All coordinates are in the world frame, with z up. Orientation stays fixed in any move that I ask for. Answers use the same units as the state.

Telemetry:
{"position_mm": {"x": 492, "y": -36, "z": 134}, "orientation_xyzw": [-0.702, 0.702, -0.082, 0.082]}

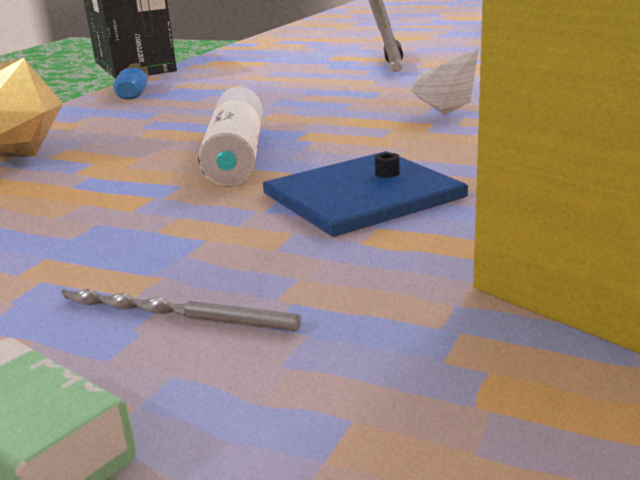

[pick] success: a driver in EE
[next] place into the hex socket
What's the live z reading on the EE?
134

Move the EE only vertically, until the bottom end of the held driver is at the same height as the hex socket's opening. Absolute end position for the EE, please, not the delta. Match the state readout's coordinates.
{"x": 492, "y": -36, "z": 105}

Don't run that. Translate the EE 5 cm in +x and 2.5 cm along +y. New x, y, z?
{"x": 542, "y": -11, "z": 134}
